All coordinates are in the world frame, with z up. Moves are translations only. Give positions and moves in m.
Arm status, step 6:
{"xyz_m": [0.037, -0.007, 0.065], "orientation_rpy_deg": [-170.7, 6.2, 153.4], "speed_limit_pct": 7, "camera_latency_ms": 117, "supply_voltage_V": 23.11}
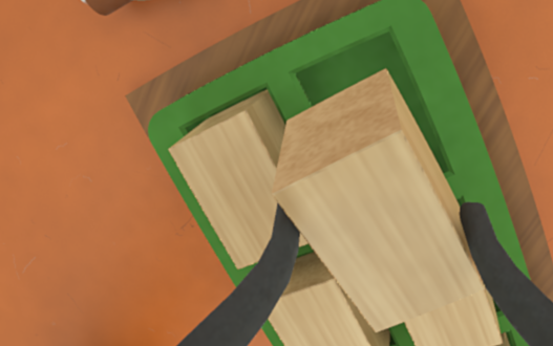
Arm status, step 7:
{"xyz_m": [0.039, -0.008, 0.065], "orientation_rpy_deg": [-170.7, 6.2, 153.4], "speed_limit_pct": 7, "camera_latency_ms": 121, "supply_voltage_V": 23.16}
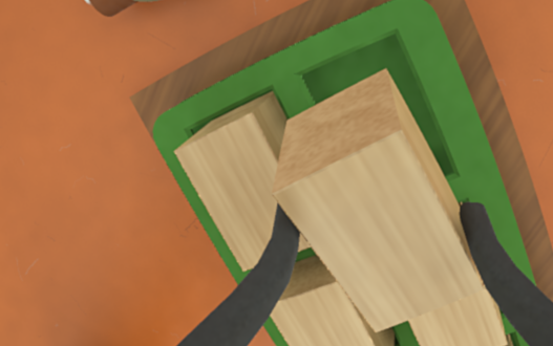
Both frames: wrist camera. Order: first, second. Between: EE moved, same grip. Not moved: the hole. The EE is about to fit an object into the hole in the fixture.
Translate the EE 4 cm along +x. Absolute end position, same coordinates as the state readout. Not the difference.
[0.079, -0.008, 0.065]
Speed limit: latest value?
7%
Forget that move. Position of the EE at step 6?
[0.037, -0.007, 0.065]
